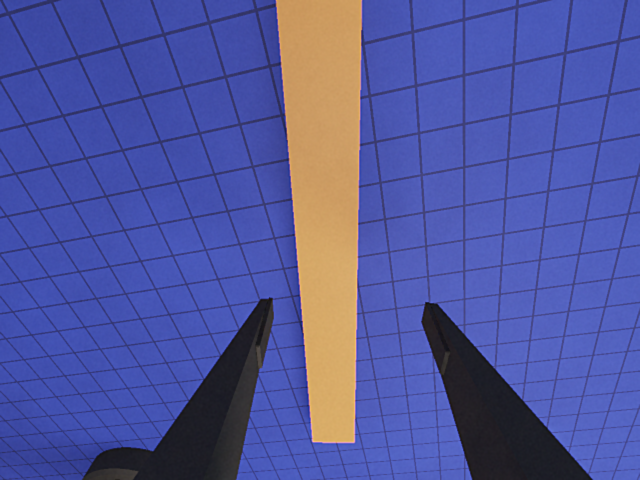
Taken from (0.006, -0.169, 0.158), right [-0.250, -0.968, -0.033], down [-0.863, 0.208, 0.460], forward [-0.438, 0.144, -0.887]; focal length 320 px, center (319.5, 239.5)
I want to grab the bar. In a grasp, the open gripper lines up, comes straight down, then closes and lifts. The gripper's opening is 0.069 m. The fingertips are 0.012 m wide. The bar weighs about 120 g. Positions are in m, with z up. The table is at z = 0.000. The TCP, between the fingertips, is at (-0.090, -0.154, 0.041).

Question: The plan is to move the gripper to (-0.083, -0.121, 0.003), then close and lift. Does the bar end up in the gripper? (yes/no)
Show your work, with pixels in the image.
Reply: Open fingertips: (226, 265) and (346, 268)
Their height above the table: 0.003 m
Way in: a finger hits the bar at (348, 271).
Answer: no
